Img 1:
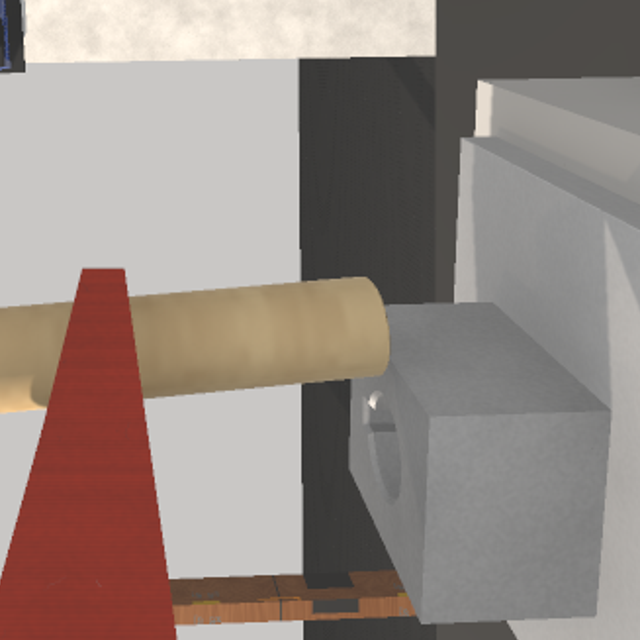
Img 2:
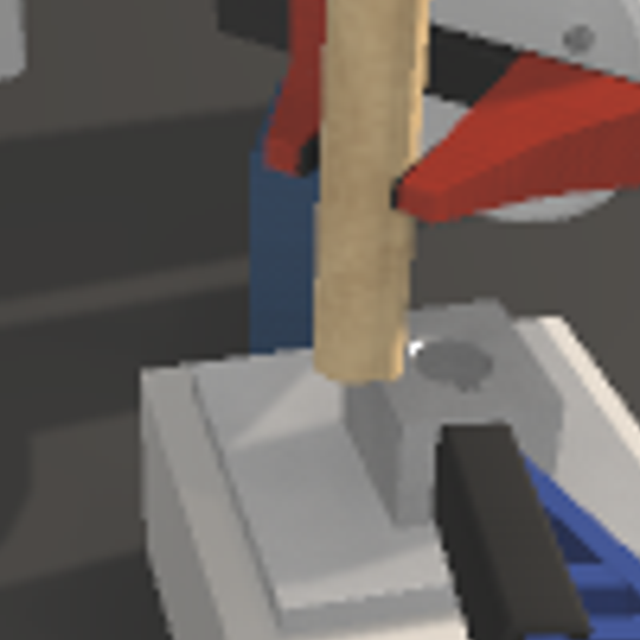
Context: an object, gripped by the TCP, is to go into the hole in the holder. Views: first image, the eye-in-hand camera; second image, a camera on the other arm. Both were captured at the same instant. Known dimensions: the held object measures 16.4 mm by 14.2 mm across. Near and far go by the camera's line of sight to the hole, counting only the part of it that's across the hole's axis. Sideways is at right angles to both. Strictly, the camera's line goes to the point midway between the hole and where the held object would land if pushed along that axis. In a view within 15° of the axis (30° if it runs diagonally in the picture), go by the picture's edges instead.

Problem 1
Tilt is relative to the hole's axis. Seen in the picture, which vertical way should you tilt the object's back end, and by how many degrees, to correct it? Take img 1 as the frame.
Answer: Up, 4°

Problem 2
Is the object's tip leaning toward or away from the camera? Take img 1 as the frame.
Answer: It's leaning away from the camera.

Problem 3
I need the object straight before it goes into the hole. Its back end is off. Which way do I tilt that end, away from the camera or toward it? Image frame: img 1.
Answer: Away from the camera.

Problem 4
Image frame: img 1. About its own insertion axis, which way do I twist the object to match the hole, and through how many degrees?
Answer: Clockwise, through 42 degrees.

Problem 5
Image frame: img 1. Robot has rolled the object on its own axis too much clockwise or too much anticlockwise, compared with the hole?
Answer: anticlockwise

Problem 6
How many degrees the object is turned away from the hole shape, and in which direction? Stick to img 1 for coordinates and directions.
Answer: 42° counterclockwise

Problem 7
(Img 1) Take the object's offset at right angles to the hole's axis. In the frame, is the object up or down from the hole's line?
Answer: It's up from the line in the frame.

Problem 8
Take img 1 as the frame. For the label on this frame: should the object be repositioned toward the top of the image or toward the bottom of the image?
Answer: Bottom

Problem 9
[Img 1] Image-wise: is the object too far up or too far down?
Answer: Too far up

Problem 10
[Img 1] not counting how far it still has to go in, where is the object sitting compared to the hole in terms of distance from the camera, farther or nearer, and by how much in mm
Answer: nearer, 9.0 mm
